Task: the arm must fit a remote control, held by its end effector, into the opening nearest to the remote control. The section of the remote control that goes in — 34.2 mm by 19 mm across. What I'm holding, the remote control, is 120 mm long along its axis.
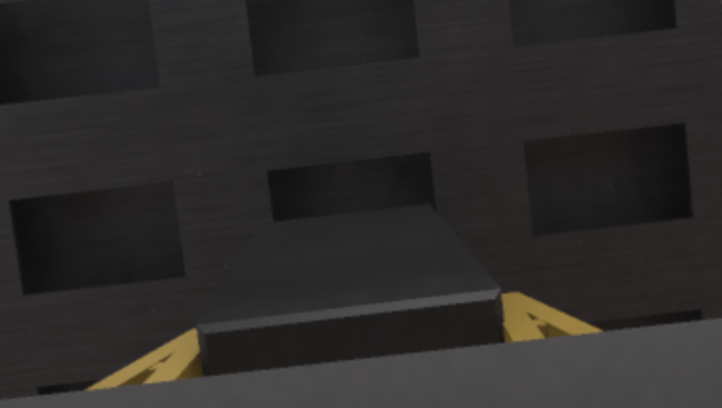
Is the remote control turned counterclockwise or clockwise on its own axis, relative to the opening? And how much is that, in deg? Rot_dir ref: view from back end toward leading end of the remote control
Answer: 0°
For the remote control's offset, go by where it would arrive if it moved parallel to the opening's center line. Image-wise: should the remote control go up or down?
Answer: Up
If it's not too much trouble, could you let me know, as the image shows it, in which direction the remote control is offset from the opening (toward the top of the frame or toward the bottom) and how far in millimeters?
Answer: Toward the bottom of the frame, 7.7 mm
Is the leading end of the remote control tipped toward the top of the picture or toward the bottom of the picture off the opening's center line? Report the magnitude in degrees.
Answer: 1° down
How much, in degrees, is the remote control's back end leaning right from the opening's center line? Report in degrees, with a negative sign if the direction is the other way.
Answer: 1
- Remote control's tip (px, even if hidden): (351, 258)
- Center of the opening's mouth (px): (354, 209)
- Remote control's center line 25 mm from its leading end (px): (352, 275)
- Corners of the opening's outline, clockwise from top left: (266, 170), (430, 151), (440, 247), (278, 266)
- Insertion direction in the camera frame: [-0.03, -0.12, 0.99]
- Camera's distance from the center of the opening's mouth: 28.7 cm
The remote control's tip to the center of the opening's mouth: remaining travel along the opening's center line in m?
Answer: Hard to tell when looking along the axis: probably 0.0030 to 0.0330 m. A look from the side would help.
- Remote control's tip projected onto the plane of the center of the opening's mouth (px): (352, 242)
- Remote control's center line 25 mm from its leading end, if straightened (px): (350, 276)
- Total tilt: 1°
